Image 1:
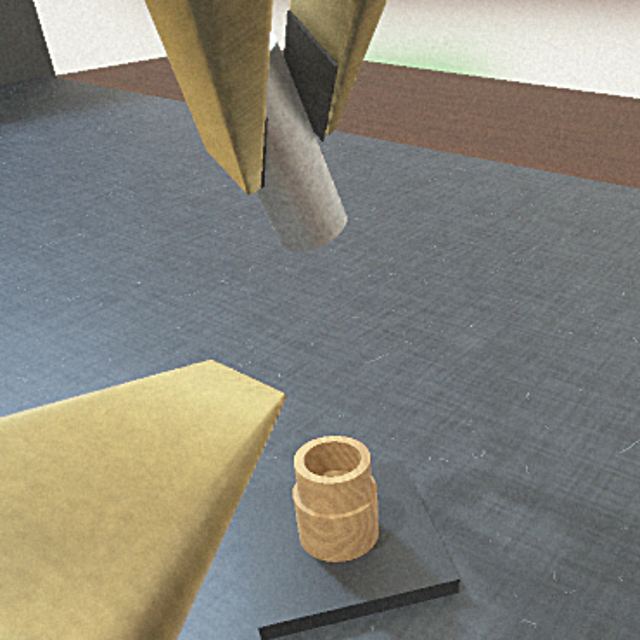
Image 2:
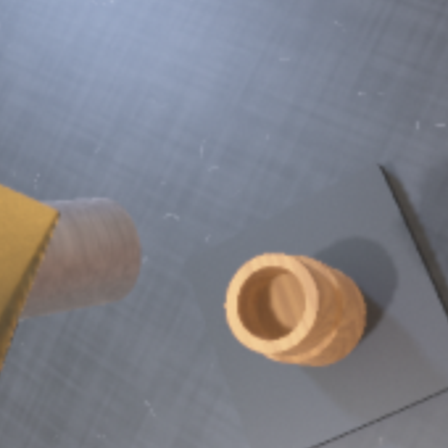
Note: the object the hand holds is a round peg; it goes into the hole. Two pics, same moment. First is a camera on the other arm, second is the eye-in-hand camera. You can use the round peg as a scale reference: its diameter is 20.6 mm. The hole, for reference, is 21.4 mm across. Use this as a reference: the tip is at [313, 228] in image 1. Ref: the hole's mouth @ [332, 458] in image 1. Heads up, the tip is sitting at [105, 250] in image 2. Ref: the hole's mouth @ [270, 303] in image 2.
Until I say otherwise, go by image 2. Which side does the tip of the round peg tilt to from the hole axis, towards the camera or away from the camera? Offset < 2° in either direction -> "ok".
Towards
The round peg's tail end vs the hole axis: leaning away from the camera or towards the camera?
Away
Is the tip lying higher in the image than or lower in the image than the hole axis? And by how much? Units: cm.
0.08 cm higher
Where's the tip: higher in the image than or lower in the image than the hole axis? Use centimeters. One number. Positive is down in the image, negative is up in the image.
-0.08
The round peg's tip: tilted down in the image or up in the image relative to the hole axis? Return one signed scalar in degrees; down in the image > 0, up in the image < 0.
-18.3
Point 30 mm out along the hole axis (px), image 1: [325, 388]
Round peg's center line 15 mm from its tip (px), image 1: [291, 179]
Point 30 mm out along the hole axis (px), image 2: [223, 289]
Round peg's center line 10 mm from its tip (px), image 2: [65, 255]
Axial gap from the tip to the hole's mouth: 8.31 cm
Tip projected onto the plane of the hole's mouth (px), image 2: [272, 300]
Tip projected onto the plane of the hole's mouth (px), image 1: [334, 457]
